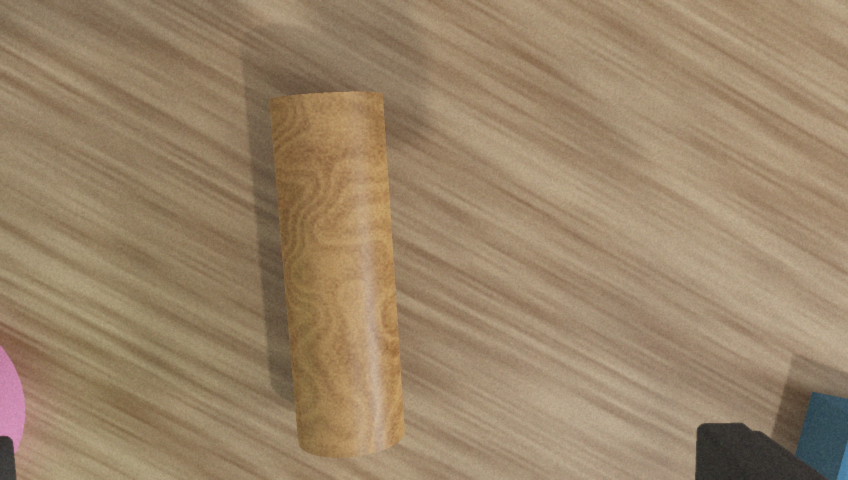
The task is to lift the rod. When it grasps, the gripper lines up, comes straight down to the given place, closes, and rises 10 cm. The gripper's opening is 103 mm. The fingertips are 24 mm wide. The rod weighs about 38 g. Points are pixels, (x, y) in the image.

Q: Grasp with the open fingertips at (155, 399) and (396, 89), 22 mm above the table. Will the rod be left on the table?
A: Yes.
